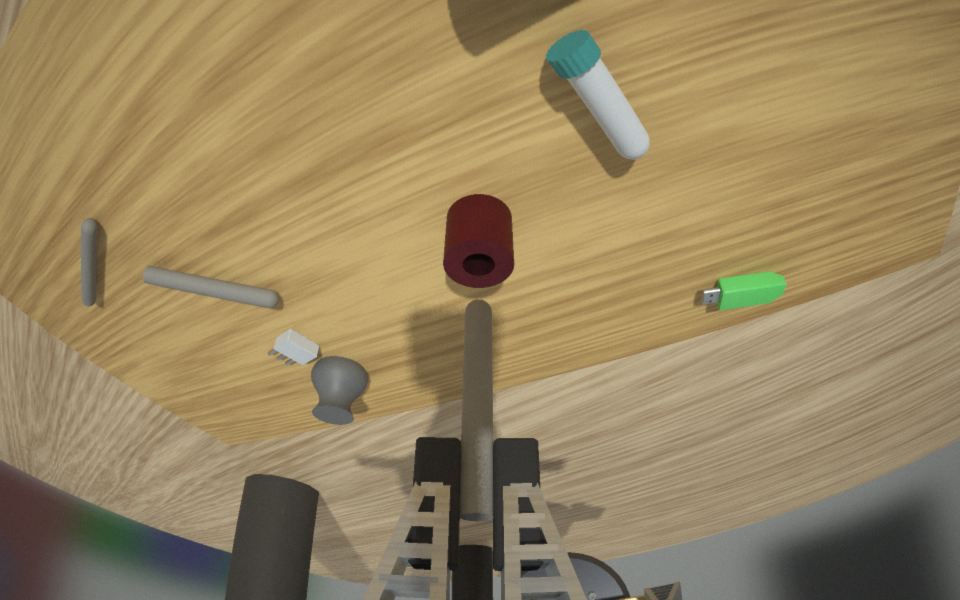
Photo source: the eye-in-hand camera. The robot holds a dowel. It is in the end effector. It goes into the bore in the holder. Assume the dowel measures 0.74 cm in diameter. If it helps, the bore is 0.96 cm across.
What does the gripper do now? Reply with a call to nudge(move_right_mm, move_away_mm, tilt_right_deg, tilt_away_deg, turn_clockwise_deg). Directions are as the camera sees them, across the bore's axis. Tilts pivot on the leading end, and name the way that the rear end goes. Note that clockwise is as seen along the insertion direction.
nudge(-0.1, -0.1, 0, 0, 0)
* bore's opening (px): (478, 264)
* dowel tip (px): (478, 302)
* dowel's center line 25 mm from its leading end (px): (477, 382)
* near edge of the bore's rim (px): (478, 253)
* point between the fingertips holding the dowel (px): (477, 445)
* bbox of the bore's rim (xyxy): [462, 253, 495, 275]
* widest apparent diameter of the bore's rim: 33 px
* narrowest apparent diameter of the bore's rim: 22 px
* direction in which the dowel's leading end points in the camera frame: [0.01, -0.78, 0.63]
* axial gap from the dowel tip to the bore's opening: 14 mm
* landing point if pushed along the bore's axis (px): (479, 265)
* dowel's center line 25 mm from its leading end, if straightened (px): (477, 381)
